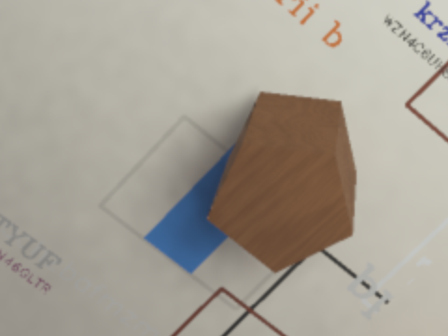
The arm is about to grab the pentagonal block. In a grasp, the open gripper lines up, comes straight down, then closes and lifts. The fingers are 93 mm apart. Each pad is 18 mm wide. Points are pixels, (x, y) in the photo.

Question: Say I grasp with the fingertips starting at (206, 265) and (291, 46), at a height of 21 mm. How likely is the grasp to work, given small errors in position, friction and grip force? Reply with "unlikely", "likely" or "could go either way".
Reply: likely
